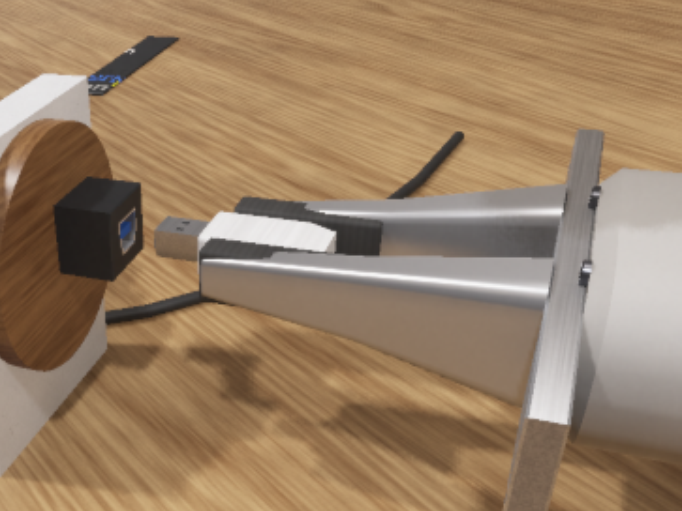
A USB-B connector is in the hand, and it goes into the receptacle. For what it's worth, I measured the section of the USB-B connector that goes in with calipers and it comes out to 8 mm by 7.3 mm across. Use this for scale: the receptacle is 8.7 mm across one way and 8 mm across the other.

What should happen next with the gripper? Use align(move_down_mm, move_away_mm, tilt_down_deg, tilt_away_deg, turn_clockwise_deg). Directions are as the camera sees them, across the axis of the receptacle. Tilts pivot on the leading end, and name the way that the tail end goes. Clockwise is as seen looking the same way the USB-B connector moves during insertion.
align(-0.2, -0.1, 0, 0, 0)
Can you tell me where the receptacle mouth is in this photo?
[128, 231]
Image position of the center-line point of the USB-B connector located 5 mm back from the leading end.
[180, 239]
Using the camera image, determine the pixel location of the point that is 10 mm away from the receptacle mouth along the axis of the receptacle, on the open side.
[166, 237]
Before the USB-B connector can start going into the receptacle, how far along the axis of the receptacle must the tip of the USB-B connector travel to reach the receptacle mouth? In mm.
8.3 mm
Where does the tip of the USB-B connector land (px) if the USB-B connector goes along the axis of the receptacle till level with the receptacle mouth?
[128, 232]
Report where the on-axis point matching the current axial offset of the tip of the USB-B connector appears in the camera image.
[160, 236]
